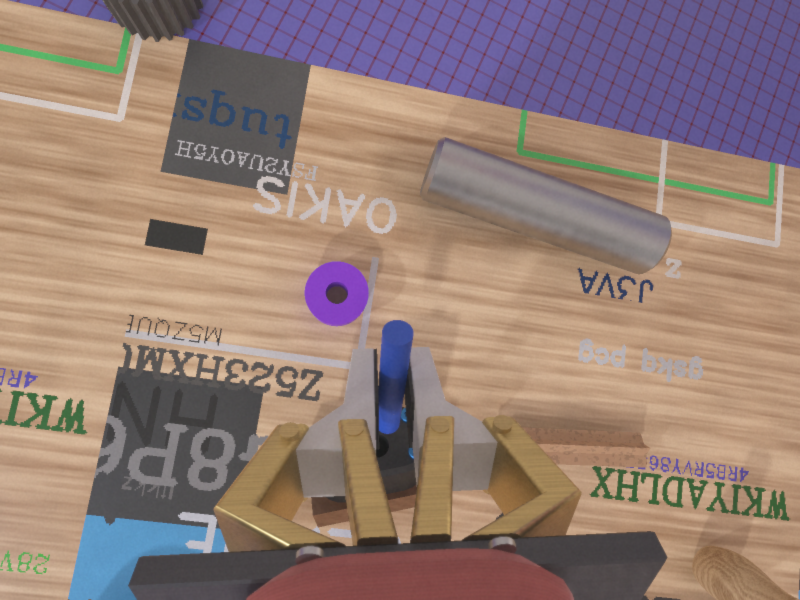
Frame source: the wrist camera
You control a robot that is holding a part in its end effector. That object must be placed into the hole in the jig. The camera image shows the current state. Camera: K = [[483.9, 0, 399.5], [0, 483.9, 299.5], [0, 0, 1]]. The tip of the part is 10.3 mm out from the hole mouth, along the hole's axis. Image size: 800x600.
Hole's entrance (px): [376, 445]
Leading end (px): [387, 422]
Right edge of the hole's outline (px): [388, 445]
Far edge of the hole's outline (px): [376, 434]
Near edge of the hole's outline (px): [377, 457]
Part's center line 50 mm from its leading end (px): [397, 333]
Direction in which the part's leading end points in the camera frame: [-0.07, 0.65, 0.76]
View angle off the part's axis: 26.2°
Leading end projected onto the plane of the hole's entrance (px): [387, 434]

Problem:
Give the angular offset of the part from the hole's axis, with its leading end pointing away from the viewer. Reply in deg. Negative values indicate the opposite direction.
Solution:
-1.9

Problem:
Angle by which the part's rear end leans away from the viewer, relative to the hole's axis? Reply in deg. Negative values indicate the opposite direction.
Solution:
1.9

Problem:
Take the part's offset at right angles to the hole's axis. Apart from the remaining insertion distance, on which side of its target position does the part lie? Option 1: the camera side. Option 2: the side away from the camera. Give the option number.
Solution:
2

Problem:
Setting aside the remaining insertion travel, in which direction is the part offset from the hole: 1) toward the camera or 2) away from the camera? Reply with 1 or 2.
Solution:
2

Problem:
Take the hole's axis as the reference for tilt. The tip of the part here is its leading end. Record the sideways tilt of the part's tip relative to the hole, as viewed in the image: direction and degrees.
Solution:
Left, 2.9°

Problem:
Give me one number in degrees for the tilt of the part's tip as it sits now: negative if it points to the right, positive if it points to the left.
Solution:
+2.9°
